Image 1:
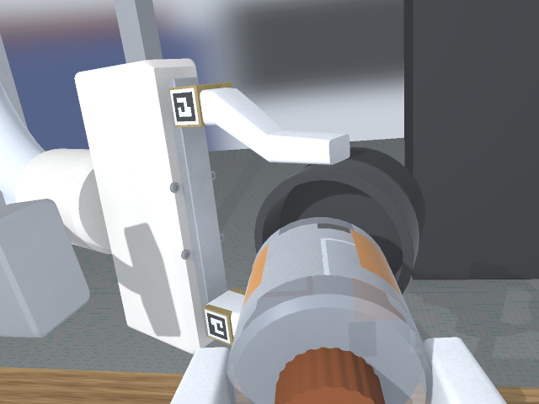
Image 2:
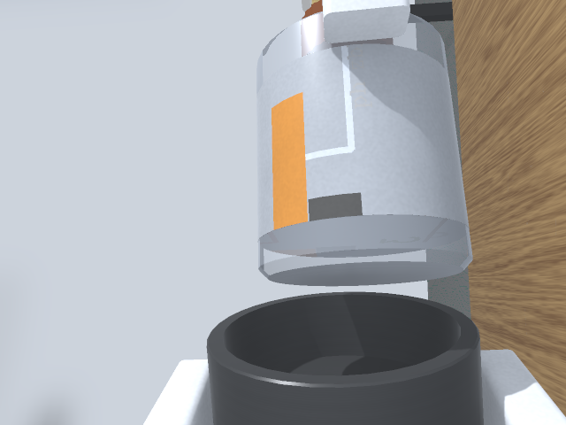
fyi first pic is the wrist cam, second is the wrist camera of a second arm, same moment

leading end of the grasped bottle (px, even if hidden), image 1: [319, 279]
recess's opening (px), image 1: [327, 250]
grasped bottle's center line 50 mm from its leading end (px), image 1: [327, 379]
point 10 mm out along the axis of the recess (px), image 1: [319, 261]
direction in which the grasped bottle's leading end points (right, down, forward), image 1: [0.08, -0.29, 0.95]
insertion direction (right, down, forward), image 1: [0.40, -0.29, 0.87]
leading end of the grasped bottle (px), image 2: [362, 276]
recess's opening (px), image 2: [337, 325]
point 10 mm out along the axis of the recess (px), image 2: [334, 281]
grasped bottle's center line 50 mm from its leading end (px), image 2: [348, 77]
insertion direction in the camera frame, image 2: [0.07, 0.99, 0.07]
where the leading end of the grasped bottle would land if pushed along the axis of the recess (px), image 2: [365, 324]
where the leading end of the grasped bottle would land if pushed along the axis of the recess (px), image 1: [328, 266]
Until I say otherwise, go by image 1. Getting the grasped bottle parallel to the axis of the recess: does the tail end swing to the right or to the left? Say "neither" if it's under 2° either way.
left
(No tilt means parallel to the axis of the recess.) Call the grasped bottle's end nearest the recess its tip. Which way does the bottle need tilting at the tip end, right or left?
Right
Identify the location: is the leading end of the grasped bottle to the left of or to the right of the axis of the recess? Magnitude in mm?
right, 0.6 mm
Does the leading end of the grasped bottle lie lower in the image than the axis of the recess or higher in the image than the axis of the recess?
lower
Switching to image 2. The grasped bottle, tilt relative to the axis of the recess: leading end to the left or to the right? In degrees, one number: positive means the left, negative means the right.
0
